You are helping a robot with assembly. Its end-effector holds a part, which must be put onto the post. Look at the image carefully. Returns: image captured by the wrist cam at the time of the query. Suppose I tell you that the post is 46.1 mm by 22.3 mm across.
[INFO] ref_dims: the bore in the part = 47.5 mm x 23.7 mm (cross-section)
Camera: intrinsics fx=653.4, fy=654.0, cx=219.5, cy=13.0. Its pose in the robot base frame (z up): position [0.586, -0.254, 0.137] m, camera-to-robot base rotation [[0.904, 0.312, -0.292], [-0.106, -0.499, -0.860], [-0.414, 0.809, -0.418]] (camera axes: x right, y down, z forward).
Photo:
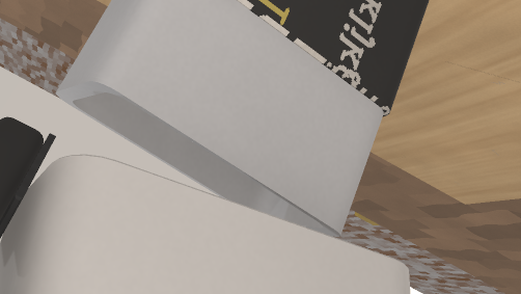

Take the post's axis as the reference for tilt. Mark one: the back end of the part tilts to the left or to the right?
right

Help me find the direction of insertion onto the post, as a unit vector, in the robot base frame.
[0.00, 0.00, -1.00]

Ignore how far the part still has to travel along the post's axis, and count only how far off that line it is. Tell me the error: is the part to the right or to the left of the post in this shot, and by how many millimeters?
To the right, 6.6 millimeters

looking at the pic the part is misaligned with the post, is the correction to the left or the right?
to the left

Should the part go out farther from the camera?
Yes

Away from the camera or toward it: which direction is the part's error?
Toward the camera.

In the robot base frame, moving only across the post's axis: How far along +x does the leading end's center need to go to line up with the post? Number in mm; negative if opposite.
-8.3

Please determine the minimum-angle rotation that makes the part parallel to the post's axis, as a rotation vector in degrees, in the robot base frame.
[10, -19, 0]

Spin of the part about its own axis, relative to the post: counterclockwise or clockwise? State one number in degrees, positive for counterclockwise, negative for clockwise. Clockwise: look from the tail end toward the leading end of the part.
5.7

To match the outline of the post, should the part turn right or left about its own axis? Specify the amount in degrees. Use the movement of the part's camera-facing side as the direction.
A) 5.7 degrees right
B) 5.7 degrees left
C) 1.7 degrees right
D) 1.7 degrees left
A

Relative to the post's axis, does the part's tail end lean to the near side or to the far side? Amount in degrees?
14.6 degrees to the near side

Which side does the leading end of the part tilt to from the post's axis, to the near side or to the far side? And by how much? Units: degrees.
14.6 degrees to the far side

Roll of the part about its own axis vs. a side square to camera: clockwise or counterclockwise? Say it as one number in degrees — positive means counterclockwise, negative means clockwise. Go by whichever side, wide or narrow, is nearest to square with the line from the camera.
-27.1

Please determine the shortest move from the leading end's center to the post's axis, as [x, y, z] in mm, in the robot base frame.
[-8.3, -7.1, 0.0]

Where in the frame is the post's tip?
(196, 164)

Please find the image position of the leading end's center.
(211, 242)

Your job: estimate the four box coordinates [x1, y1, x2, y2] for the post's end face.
[50, 78, 349, 238]

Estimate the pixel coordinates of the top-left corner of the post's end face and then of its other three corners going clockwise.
(50, 93), (97, 78), (349, 238), (268, 226)

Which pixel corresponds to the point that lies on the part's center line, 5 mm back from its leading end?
(207, 280)

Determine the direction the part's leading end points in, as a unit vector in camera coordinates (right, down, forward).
[0.11, -0.77, 0.63]

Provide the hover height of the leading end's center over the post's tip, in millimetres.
10.4

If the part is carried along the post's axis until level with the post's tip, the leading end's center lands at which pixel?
(242, 171)

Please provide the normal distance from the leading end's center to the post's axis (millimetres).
10.9
